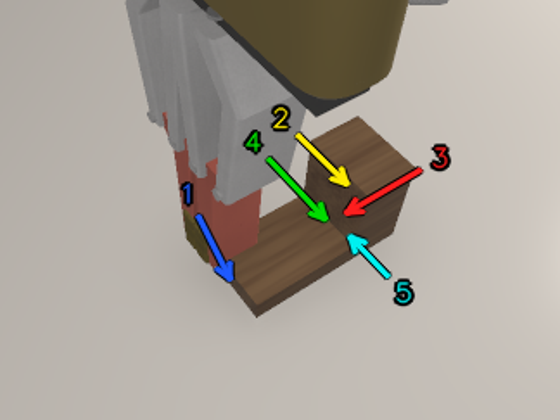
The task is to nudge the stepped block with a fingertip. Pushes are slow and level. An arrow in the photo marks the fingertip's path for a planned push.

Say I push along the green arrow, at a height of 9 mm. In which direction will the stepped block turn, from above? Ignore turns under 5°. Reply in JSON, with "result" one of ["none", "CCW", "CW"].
{"result": "none"}
